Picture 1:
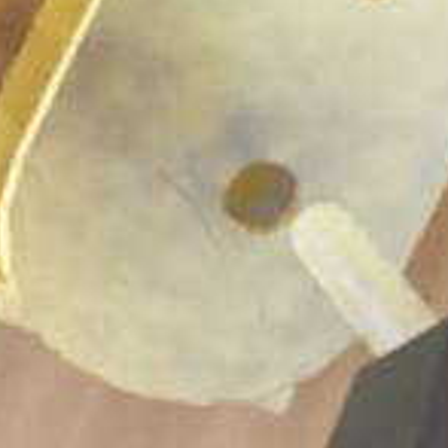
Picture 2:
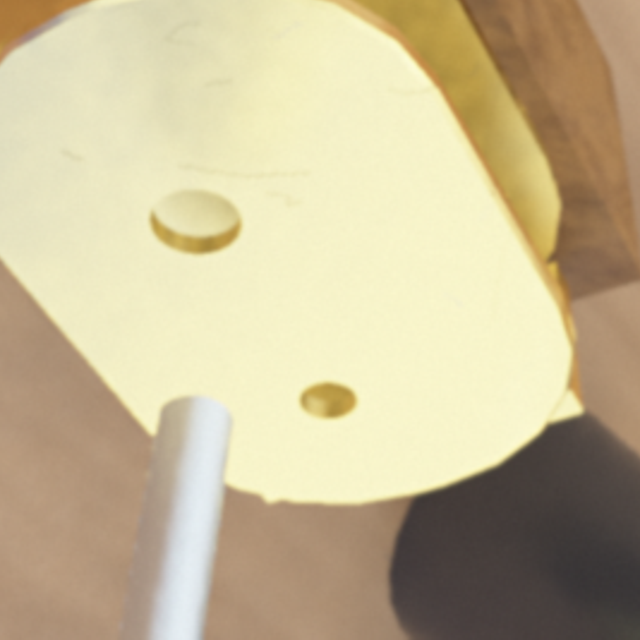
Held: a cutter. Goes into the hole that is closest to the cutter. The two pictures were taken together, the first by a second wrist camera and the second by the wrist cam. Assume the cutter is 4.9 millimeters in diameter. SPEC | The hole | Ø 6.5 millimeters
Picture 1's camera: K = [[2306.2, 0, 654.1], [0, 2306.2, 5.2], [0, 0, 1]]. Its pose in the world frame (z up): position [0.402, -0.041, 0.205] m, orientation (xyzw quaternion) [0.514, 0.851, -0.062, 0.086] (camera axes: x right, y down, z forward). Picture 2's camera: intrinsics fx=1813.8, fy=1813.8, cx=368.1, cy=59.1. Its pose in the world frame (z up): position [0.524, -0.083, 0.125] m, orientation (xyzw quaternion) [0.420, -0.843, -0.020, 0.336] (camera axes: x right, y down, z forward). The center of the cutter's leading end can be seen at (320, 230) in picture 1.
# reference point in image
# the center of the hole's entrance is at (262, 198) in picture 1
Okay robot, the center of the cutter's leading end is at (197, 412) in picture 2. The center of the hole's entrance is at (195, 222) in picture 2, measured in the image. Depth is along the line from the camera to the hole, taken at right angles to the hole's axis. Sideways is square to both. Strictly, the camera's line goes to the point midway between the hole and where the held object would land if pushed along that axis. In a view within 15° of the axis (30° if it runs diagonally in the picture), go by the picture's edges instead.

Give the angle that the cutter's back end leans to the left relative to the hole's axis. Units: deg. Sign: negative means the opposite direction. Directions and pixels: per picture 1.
-3
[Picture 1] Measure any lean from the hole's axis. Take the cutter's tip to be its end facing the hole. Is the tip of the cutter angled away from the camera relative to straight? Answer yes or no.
no
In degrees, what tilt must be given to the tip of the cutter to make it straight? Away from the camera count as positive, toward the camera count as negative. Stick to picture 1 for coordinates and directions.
+3°
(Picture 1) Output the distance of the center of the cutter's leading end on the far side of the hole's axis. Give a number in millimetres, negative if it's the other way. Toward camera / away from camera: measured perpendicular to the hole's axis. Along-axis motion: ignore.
-1
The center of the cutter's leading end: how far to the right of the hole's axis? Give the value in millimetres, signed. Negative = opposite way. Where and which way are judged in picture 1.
3
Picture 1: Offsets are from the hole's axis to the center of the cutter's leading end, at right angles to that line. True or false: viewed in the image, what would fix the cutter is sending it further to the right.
False
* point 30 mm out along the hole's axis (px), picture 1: (348, 341)
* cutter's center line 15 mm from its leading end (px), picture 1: (383, 307)
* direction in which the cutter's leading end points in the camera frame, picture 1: [-0.43, -0.28, 0.86]
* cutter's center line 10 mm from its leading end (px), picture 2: (175, 547)
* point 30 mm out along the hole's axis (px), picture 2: (157, 597)
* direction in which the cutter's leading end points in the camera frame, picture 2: [0.06, -0.68, 0.73]
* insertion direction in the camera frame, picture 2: [0.00, -0.64, 0.77]
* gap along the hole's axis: 14 mm
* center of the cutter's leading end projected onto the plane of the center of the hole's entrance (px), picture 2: (212, 250)
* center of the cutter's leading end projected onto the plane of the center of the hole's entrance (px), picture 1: (281, 168)
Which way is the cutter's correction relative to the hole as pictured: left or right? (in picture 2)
Left
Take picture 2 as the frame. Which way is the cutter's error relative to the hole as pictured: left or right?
Right
